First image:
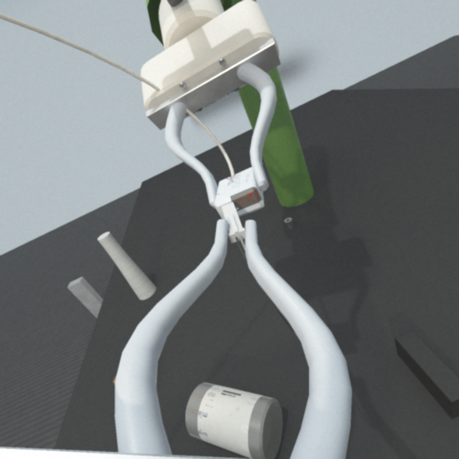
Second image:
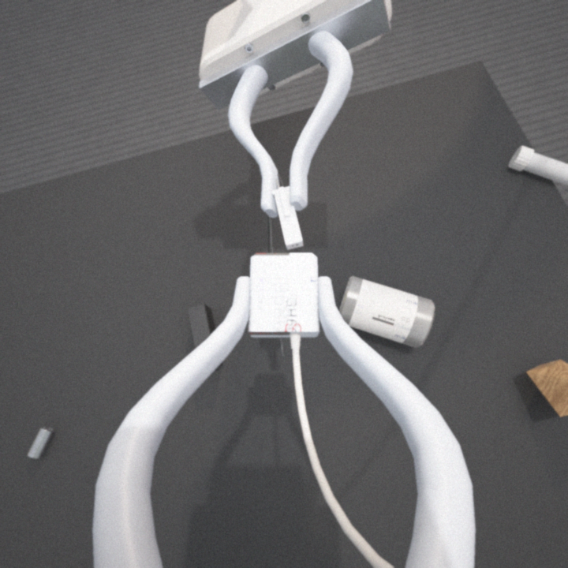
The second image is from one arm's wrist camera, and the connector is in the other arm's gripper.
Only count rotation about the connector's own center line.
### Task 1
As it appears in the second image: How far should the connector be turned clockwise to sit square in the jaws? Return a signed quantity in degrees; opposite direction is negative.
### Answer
-19
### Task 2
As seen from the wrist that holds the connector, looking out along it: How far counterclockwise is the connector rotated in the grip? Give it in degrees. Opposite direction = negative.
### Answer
19
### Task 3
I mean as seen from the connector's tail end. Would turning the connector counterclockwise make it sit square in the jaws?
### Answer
no
